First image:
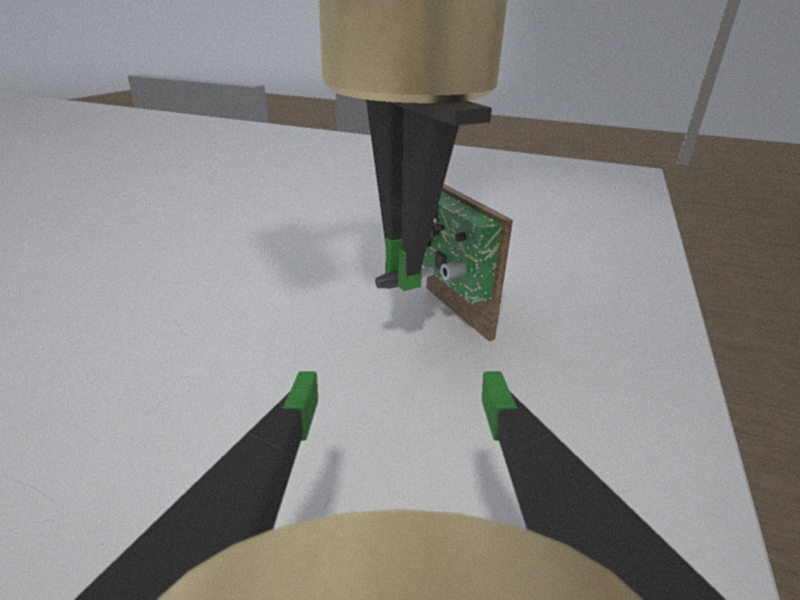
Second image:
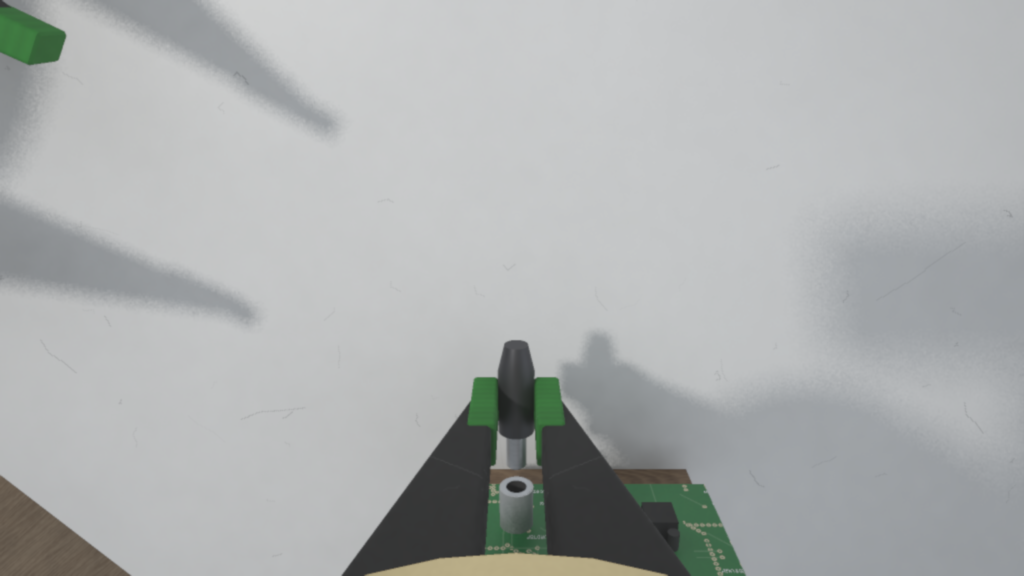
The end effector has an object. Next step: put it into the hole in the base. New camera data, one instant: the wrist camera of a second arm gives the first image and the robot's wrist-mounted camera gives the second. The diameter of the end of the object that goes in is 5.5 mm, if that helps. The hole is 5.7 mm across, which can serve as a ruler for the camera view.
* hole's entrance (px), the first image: (444, 272)
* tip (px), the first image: (432, 270)
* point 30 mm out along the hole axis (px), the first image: (399, 282)
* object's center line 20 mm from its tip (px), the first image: (402, 277)
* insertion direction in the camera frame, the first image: [0.88, -0.22, 0.42]
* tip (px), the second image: (516, 465)
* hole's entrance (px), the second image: (516, 486)
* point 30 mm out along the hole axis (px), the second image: (516, 389)
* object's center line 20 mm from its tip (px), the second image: (516, 399)
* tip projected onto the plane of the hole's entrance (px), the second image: (516, 493)
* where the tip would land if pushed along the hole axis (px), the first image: (445, 267)

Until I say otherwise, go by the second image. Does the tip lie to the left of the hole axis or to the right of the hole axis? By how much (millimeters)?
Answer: 0 mm

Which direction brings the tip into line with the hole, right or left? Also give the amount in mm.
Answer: 0 mm

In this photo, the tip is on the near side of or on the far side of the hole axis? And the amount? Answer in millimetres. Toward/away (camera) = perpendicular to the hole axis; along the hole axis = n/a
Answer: near side, 3 mm

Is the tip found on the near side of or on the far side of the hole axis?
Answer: near side

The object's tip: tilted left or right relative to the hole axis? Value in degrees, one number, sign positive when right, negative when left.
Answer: 0

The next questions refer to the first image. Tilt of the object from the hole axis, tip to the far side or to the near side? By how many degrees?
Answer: 0°

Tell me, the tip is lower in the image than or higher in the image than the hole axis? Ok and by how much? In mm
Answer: higher, 3 mm

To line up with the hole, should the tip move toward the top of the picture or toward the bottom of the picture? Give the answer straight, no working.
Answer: down
